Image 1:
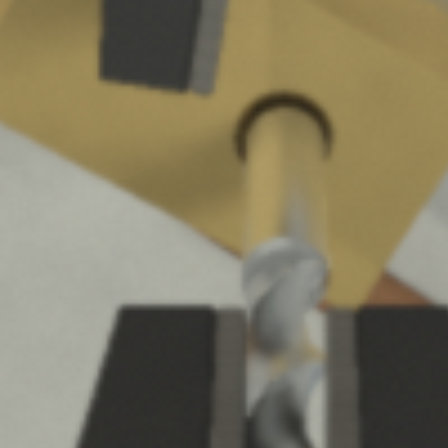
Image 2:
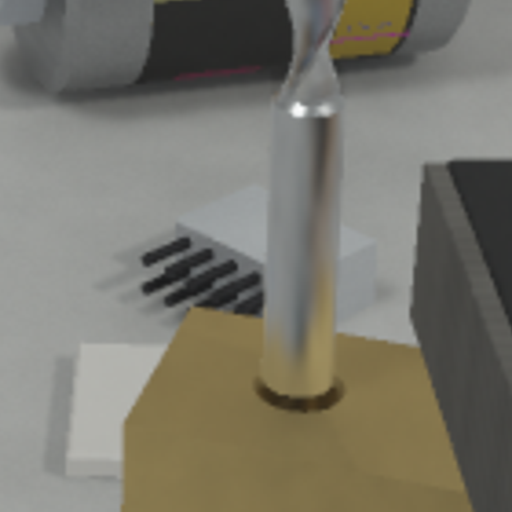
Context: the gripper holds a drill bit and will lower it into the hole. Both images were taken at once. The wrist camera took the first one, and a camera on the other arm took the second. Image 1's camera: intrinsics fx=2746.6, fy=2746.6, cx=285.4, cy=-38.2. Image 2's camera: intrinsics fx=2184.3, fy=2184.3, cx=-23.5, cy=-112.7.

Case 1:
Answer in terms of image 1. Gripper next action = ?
It's lined up and straight, so slide it straight in.
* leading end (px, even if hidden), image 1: (285, 141)
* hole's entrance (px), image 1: (283, 137)
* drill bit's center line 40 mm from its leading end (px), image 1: (284, 367)
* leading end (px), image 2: (297, 384)
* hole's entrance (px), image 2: (299, 387)
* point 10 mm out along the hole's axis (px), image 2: (303, 281)
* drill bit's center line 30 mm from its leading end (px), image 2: (310, 54)
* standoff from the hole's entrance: 0.2 mm
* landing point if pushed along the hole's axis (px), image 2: (297, 385)
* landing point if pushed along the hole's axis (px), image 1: (285, 141)
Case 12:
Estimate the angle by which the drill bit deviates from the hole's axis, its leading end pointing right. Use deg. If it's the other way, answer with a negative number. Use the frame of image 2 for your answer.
0.0
